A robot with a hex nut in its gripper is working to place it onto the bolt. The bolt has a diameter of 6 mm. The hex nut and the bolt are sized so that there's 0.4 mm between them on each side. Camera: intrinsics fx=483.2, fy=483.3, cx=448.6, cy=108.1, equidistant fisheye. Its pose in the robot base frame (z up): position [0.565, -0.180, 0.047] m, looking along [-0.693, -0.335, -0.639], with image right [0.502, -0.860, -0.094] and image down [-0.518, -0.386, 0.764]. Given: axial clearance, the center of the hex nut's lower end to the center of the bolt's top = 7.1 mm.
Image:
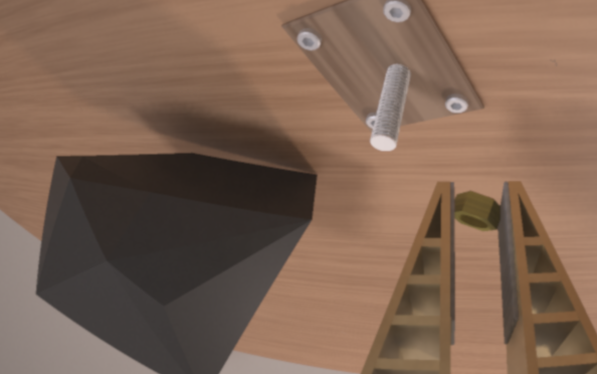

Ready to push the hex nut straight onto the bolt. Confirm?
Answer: Not yet. Swing the hex nut's back end 14 degrees right and 11 degrees towards the camera, pivoting on its leading end. Shift the hex nut 23.0 mm left and 6.9 mm towards the camera. Then push it straight on.
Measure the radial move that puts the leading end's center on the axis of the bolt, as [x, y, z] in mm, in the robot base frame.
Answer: [-3.3, 23.8, 0.0]
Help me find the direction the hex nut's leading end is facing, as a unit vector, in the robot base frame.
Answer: [0.27, -0.15, -0.95]
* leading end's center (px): (480, 201)
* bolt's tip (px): (383, 143)
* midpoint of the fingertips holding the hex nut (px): (477, 203)
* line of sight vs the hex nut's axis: 71 degrees
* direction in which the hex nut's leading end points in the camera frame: [0.35, -0.81, 0.47]
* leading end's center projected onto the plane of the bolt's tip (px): (482, 174)
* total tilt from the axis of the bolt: 18 degrees
